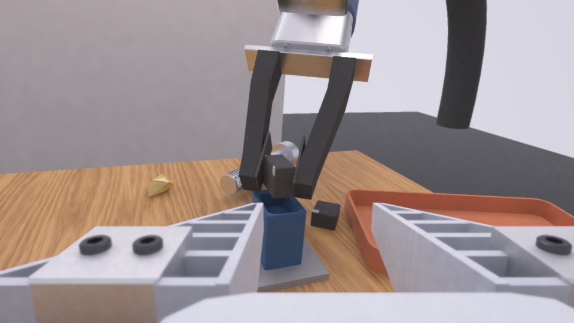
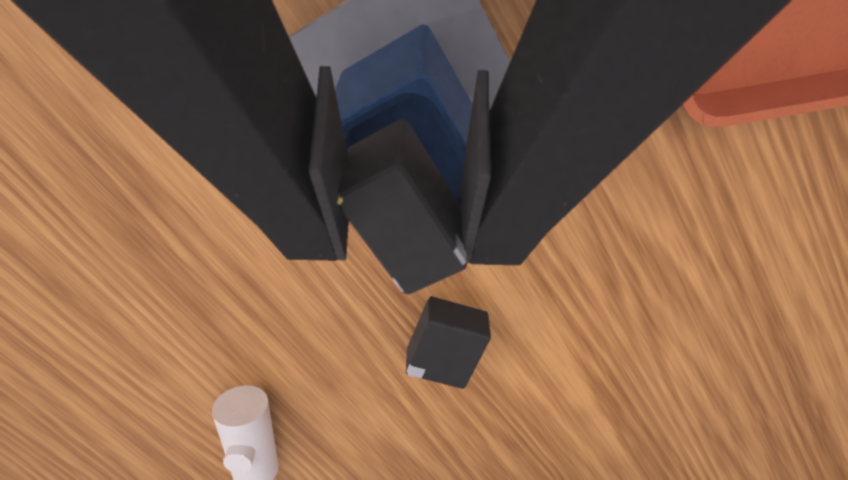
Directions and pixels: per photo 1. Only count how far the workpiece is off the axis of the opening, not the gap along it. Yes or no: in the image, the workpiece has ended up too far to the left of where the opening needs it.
Yes

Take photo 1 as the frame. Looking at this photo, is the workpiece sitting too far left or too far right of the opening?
It's sitting too far left.

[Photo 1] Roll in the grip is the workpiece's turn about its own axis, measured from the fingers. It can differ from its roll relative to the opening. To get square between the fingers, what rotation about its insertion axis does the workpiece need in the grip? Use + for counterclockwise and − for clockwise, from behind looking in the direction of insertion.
-31°

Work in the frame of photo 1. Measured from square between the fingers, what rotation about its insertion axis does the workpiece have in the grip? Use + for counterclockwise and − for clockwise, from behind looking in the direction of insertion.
31°

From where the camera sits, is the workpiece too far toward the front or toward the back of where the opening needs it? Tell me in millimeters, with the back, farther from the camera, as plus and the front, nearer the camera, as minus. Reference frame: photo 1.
+2.5 mm

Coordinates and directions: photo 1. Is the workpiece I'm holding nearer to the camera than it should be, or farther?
It's farther than it should be.
